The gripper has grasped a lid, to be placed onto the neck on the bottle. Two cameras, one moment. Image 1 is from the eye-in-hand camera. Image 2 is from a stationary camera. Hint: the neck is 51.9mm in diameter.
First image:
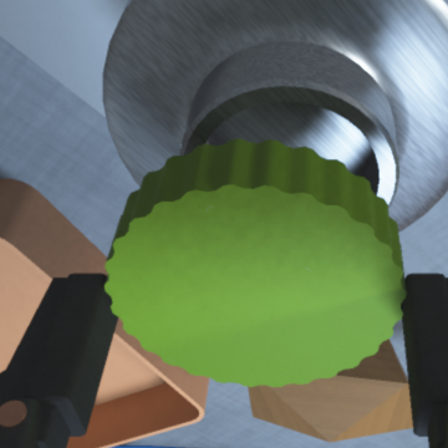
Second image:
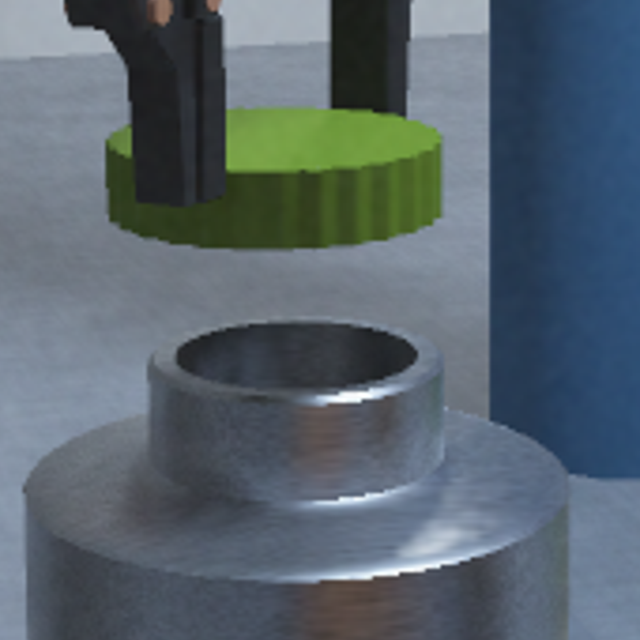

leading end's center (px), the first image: (261, 256)
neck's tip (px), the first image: (289, 181)
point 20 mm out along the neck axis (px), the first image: (285, 239)
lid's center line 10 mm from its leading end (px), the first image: (258, 291)
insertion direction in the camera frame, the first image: [0.00, -0.73, 0.69]
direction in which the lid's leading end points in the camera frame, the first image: [0.00, -0.73, 0.69]
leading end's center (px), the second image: (275, 210)
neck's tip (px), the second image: (296, 354)
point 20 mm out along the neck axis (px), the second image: (295, 242)
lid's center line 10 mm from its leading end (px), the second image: (274, 153)
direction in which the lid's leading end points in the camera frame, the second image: [0.00, 0.99, 0.15]
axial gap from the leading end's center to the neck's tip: 26.4 mm
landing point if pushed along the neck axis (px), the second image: (276, 360)
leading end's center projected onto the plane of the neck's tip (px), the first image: (268, 176)
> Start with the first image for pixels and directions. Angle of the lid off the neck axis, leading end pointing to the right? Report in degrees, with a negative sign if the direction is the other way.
0
